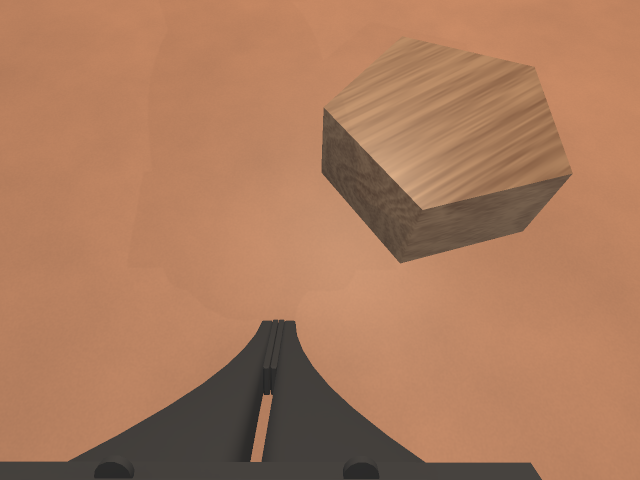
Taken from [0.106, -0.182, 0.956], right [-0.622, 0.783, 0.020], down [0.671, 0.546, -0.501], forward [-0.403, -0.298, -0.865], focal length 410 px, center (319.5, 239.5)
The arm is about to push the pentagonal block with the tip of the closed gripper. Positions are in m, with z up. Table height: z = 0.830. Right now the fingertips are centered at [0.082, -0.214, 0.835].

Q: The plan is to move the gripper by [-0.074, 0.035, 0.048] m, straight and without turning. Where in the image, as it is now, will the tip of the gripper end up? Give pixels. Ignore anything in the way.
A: [570, 130]

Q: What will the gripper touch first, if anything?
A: Nothing

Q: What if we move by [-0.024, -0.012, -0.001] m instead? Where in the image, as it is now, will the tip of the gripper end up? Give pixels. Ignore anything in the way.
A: [301, 256]

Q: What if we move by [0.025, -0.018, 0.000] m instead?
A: [176, 357]
